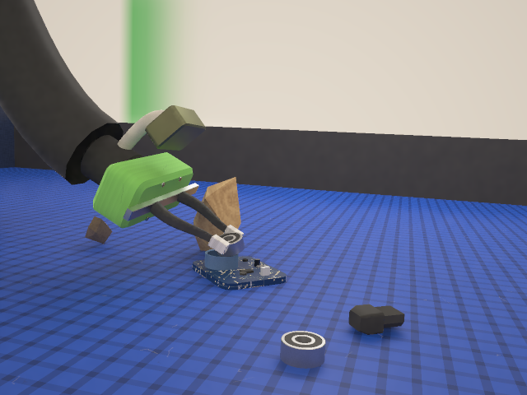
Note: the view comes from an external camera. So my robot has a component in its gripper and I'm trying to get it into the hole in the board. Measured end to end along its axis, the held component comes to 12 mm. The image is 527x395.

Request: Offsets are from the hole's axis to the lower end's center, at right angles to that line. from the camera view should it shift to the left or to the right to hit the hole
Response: to the left
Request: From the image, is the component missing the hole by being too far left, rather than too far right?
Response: No
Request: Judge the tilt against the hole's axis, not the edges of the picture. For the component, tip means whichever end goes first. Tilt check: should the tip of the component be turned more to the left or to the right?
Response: left
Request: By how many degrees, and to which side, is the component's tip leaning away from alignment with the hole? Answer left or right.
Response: 14 degrees, right
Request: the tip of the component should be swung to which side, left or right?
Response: left
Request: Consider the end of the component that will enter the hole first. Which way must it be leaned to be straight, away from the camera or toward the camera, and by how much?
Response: Toward the camera, 13°
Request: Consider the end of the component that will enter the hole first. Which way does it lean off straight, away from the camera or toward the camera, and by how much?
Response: Away from the camera, 13°
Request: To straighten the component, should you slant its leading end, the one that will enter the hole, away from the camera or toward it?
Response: toward
